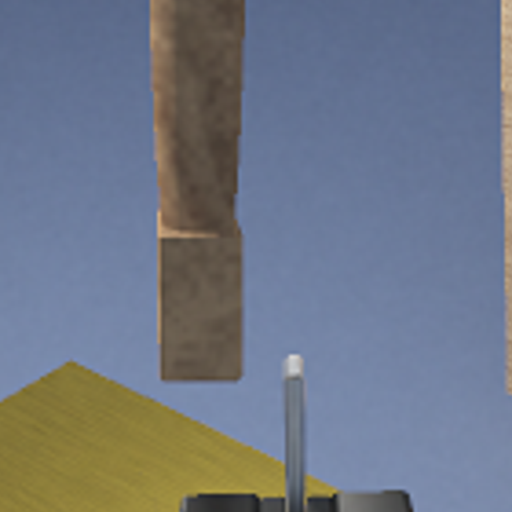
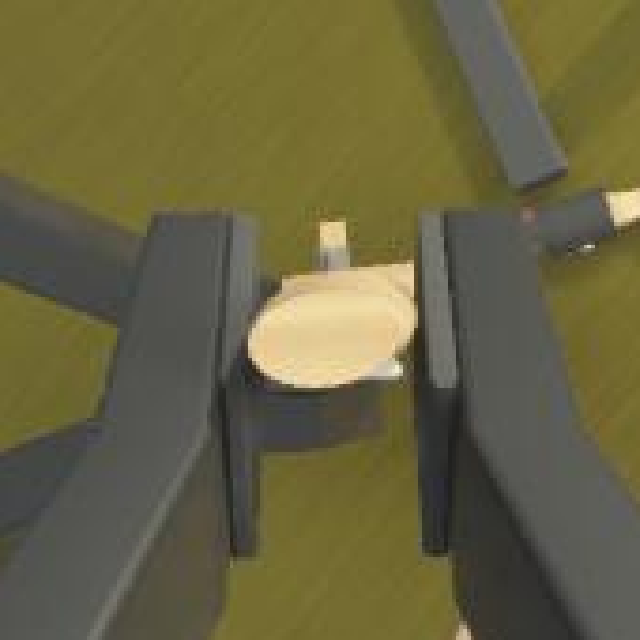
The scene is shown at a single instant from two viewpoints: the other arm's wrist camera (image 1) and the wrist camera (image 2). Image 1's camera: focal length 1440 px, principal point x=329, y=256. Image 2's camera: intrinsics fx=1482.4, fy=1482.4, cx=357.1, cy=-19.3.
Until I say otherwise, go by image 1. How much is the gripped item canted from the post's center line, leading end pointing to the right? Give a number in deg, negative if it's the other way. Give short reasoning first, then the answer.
Leading end at x=198, y=360
20 mm back along its center line: x=197, y=121
If it were straight, that would be at x=192, y=120
The difference has a component of 5.7 px to the right
At about 12.33 px/mm, that's 5.7 / 12.33 = 0.5 mm
Its tail end leans asin(0.5 / 20) = 1° that way, so its leading end points to the left
Final answer: -1
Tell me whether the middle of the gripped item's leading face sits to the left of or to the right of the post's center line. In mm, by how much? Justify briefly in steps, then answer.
Leading end at x=198, y=360, post at x=293, y=364
Gap along the axis ≈ 0.5 mm
Pushed straight on, it lands at x=198, y=366
Its miss has a component of 95.5 px to the left
Scale that way ≈ 11.94 px/mm
Offset = 95.5 / 11.94 = 8.0 mm
Final answer: Left, 8.0 mm
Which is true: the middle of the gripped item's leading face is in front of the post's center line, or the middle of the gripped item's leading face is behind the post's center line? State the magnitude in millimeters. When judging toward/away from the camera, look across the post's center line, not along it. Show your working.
Leading end at x=198, y=360, post at x=293, y=364
Gap along the axis ≈ 0.5 mm
Pushed straight on, it lands at x=198, y=366
Its miss has a component of 0.6 px toward the viewer
Scale that way ≈ 2.47 px/mm
Offset = 0.6 / 2.47 = 0.2 mm
Final answer: In front, 0.2 mm
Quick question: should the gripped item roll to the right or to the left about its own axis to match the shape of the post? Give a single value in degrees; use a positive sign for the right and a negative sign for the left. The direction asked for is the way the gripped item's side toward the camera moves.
-5
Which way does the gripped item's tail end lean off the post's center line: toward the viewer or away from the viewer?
Toward
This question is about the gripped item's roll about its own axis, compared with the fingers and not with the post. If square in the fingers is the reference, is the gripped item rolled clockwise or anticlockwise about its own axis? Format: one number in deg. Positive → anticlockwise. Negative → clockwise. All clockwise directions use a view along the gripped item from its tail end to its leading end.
6
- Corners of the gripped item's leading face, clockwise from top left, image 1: x=158, y=341, x=232, y=340, x=242, y=382, x=159, y=383
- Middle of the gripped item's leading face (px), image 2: x=355, y=298
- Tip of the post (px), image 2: x=361, y=371
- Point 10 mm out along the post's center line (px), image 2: x=363, y=377
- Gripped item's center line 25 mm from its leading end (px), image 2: x=347, y=308
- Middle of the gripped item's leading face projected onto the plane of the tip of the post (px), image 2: x=355, y=298
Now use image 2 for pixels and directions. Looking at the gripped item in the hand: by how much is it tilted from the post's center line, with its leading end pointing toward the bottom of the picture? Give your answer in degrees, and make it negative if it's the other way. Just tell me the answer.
-1
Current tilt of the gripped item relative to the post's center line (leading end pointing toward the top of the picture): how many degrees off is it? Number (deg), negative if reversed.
1
